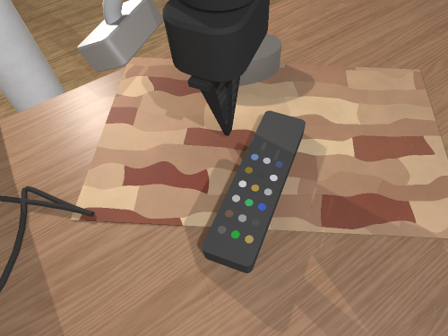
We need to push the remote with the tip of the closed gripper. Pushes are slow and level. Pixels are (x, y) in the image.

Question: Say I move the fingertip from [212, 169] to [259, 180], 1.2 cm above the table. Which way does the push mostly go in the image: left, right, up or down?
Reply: right

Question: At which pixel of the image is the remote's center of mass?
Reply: [259, 182]

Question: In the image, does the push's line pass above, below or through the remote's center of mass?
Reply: Through it

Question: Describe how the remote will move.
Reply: It slides along with almost no turn.
